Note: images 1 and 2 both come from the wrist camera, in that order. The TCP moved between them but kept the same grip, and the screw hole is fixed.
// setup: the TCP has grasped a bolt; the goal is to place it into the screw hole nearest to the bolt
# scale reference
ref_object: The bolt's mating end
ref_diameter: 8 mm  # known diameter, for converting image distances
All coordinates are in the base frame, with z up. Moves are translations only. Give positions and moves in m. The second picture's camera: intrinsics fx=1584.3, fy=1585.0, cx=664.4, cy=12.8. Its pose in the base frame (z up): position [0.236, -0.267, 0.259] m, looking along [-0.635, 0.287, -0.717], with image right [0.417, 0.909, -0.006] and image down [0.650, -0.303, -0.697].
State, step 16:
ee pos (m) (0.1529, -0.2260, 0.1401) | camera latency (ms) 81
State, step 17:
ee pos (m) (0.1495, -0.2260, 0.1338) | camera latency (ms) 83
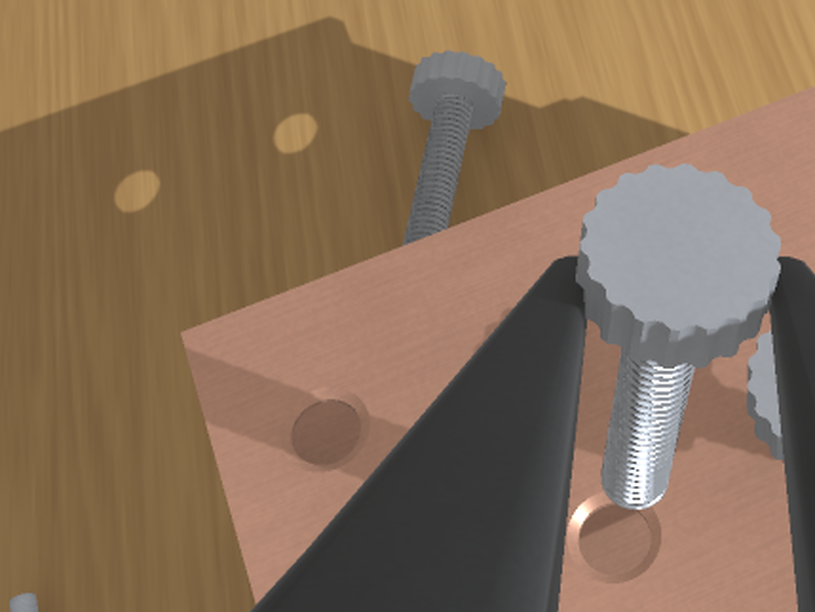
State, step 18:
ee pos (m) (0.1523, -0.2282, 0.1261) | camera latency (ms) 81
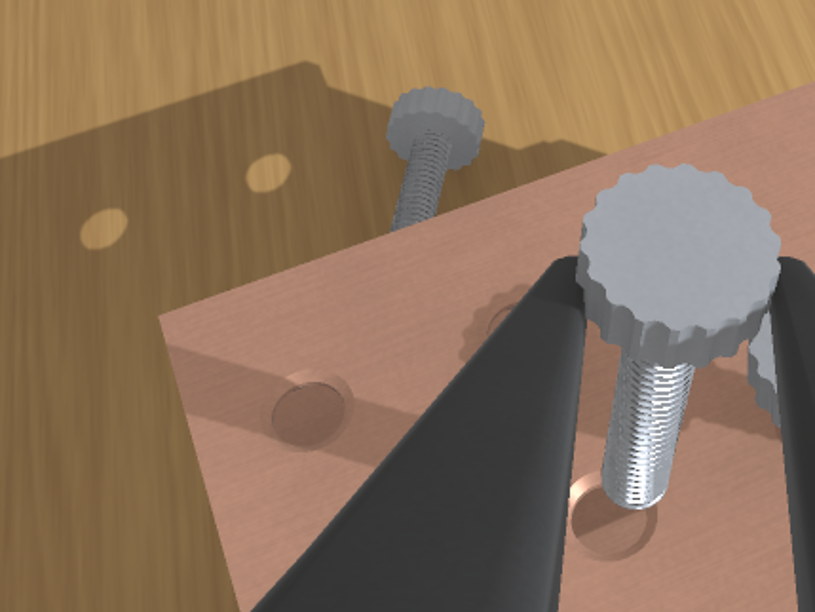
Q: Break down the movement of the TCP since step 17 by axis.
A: (0.0028, -0.0022, -0.0077)
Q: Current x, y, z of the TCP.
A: (0.1523, -0.2282, 0.1261)
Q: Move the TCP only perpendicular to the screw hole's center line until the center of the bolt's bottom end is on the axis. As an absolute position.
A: (0.1518, -0.2314, 0.1261)
